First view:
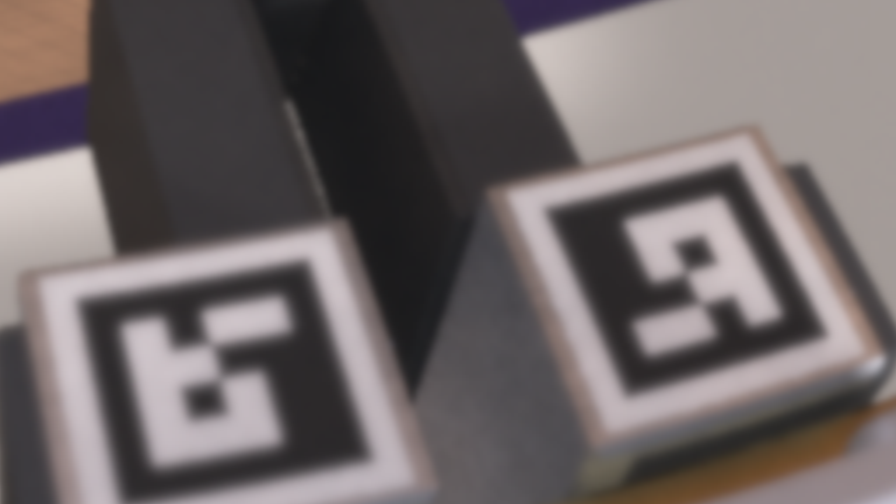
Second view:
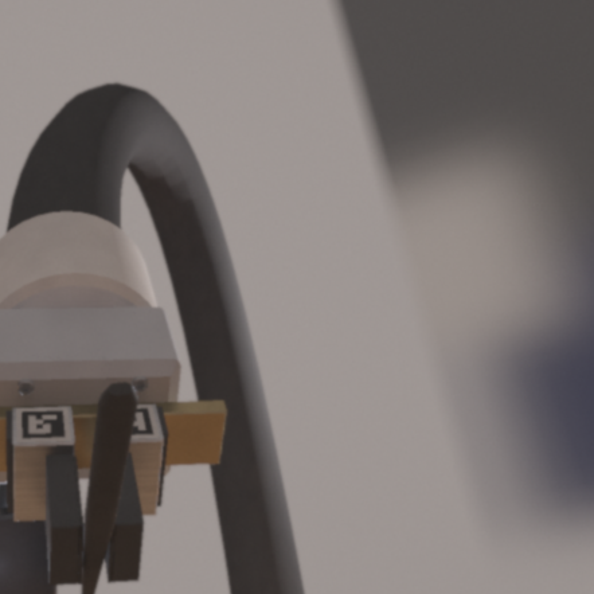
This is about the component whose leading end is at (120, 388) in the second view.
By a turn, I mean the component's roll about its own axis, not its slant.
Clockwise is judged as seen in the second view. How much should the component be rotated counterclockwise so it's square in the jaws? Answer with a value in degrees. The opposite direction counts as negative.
-6
